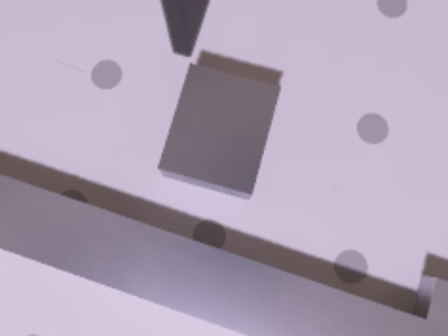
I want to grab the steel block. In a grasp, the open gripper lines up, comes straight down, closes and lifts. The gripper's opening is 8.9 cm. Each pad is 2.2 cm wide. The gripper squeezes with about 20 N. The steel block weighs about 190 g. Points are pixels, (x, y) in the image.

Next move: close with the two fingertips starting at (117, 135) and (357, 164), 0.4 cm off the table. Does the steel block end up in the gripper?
Yes
